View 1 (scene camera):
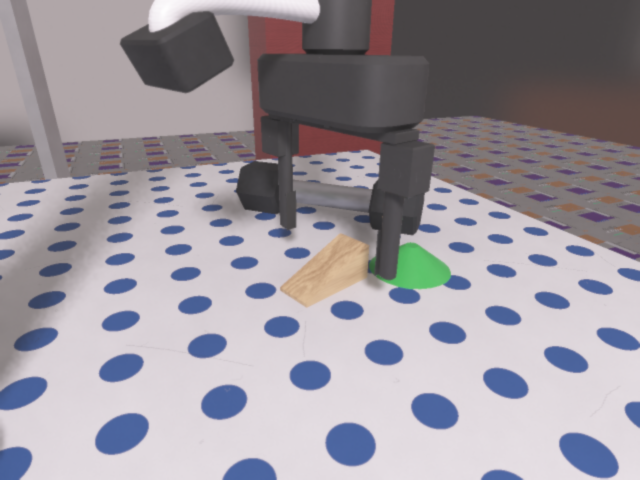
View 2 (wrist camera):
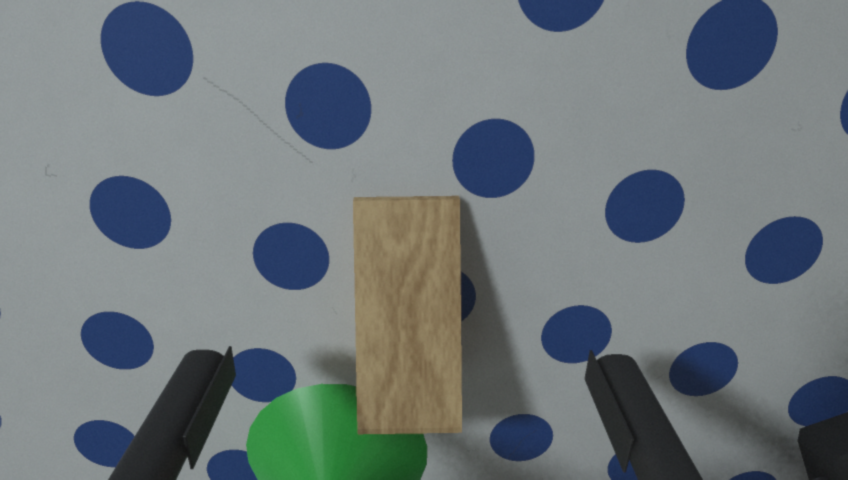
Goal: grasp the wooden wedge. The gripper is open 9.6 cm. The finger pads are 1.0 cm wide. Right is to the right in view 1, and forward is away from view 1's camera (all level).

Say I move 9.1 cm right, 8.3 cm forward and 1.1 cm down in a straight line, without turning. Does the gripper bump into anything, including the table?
Yes
